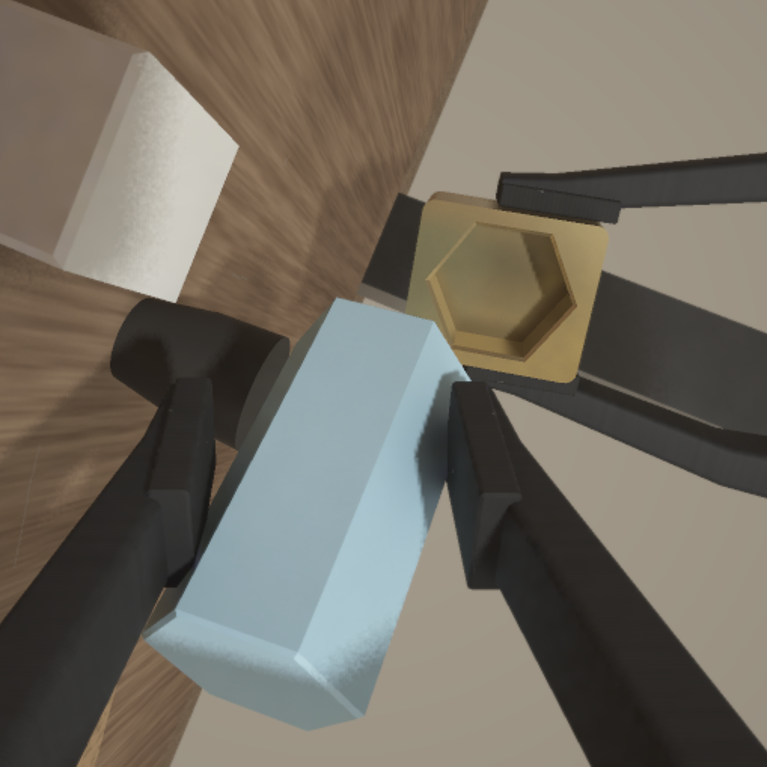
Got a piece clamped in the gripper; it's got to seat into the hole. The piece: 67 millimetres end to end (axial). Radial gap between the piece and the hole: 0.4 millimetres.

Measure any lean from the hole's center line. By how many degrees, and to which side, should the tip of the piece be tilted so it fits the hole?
12° to the left
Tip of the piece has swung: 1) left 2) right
2
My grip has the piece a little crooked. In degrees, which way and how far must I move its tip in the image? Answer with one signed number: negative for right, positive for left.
12°
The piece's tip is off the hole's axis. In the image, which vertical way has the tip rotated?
Up
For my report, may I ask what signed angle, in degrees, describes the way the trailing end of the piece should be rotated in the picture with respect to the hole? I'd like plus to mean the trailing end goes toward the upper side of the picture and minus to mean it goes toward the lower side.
+31°
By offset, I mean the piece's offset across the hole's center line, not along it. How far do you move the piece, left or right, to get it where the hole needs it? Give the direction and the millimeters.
22.7 mm right
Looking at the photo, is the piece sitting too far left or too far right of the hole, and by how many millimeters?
Too far left, 22.7 mm
